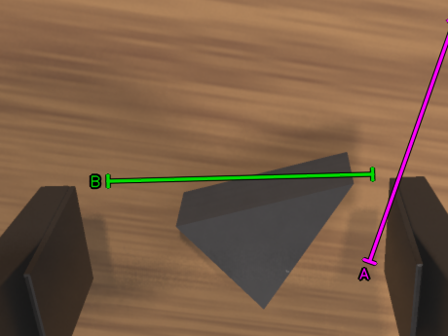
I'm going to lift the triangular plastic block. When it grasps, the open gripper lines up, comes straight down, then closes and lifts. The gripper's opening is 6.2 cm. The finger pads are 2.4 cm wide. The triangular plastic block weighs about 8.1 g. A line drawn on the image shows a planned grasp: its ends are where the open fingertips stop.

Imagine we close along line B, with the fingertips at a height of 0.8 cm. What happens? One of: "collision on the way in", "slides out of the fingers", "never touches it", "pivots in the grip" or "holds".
holds
